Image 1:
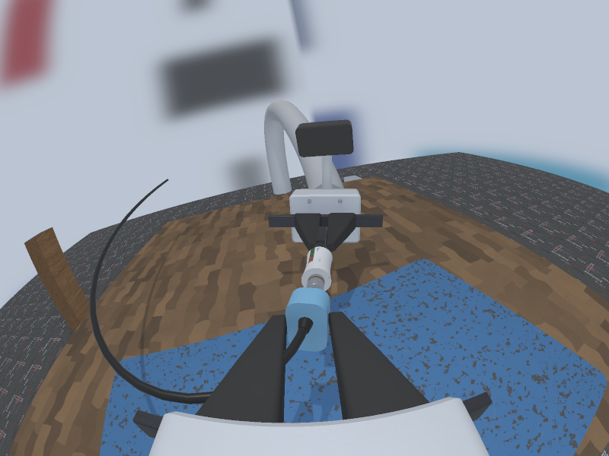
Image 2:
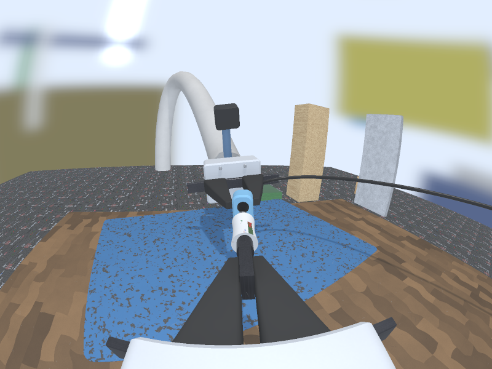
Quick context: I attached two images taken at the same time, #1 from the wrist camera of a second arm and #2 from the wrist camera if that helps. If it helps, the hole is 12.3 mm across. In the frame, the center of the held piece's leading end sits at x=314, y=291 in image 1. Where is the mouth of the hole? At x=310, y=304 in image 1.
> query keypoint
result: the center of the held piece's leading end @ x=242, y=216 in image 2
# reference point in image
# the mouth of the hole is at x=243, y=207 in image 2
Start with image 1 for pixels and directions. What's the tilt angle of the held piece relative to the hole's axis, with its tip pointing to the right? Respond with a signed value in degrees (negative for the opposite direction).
3
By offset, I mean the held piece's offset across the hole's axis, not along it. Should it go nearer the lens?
Yes
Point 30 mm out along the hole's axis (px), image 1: x=317, y=277
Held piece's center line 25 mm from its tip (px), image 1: x=317, y=271
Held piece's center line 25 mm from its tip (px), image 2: x=243, y=230
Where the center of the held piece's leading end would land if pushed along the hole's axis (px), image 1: x=310, y=306
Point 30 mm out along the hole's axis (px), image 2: x=242, y=222
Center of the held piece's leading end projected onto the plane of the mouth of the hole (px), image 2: x=243, y=208
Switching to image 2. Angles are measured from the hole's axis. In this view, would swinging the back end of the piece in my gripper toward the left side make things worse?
No
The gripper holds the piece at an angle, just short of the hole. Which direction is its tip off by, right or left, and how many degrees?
Left, 3 degrees
